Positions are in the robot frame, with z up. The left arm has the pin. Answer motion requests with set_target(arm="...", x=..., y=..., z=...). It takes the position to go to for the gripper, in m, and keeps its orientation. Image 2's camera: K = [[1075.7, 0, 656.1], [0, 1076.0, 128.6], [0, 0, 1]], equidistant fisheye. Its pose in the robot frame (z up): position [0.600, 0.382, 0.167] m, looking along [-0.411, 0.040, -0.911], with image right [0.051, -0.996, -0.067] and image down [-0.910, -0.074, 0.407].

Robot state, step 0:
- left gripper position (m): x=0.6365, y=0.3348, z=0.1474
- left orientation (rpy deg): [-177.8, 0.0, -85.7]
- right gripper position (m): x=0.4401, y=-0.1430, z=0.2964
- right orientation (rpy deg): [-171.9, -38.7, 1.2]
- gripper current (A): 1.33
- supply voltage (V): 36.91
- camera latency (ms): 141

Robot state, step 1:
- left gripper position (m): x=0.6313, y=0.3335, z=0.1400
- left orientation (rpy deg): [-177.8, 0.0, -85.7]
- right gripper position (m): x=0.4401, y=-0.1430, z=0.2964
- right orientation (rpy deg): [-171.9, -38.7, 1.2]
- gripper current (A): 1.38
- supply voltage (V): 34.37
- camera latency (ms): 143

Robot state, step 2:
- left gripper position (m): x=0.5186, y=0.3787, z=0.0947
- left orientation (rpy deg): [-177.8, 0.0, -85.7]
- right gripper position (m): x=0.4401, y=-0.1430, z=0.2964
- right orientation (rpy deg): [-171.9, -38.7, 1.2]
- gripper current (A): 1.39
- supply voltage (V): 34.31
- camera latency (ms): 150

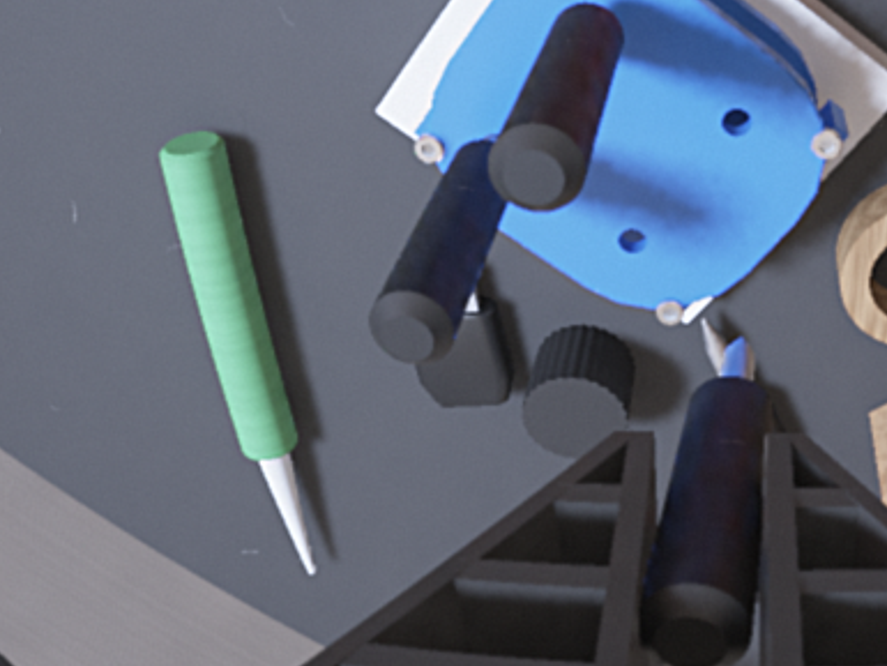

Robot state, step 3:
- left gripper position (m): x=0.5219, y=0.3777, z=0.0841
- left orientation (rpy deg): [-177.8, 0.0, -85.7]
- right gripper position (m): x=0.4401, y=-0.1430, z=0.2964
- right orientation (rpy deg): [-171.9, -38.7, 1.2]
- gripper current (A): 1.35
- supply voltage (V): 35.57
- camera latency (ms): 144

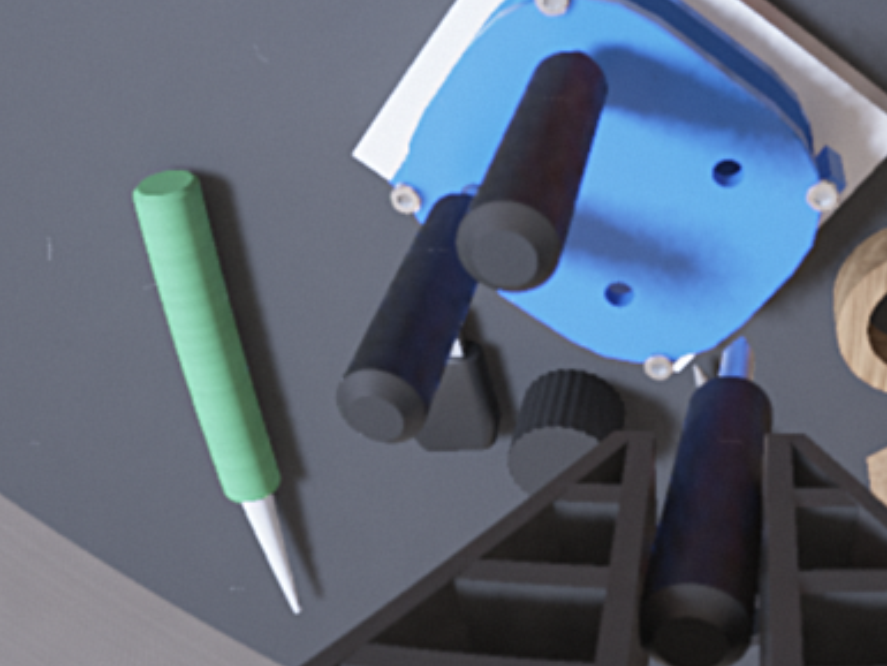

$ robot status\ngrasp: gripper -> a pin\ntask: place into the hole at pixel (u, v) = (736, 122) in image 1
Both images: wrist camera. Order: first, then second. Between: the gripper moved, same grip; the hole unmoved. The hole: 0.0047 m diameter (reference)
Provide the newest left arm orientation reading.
[-177.8, 0.0, -85.7]
